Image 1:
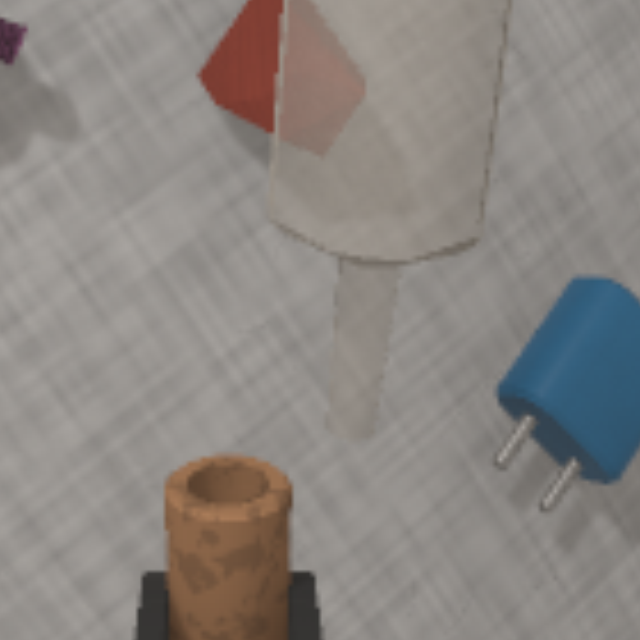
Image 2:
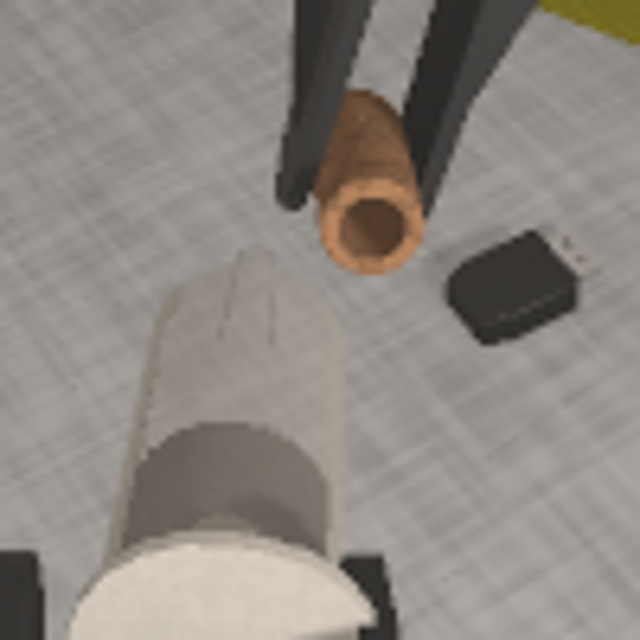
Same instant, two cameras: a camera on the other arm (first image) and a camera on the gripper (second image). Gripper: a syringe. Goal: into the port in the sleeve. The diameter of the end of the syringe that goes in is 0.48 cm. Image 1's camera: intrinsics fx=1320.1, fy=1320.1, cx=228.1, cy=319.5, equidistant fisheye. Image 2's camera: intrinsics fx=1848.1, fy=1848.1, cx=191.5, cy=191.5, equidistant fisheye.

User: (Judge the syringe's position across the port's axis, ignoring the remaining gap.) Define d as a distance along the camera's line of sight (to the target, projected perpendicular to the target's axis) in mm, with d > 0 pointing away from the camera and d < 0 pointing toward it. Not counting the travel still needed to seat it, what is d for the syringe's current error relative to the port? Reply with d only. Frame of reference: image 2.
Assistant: 1.3
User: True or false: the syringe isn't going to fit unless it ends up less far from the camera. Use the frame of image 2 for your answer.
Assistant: True
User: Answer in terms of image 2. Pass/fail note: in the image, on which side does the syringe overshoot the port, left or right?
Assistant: Left
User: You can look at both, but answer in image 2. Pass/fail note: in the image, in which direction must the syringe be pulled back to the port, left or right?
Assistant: Right
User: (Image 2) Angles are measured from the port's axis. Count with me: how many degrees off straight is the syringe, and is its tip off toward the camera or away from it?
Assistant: 2 degrees, away from the camera.
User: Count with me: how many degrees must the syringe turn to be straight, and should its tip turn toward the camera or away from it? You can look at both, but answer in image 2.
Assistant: 2 degrees, toward the camera.
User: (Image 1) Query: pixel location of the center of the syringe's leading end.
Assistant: (350, 428)
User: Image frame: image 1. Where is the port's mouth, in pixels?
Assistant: (228, 483)
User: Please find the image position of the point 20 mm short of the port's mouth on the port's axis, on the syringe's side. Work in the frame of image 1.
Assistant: (227, 242)
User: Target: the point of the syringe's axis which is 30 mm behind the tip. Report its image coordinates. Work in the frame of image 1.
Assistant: (390, 66)
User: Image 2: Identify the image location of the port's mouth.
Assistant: (372, 229)
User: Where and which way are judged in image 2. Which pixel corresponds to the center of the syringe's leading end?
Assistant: (255, 262)
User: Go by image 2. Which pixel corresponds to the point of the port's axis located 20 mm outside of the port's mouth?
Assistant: (389, 329)
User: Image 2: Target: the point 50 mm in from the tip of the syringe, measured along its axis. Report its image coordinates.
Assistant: (223, 559)
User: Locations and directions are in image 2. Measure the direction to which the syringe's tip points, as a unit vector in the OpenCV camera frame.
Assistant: [0.07, -0.37, 0.92]
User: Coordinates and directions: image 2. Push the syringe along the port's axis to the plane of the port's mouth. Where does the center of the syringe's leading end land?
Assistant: (255, 253)
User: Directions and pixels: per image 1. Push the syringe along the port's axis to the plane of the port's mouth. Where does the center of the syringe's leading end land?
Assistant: (349, 450)
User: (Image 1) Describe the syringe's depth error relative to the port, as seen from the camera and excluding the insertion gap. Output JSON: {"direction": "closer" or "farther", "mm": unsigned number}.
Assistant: {"direction": "farther", "mm": 5.7}
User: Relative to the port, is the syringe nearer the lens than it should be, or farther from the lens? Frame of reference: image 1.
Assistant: Farther
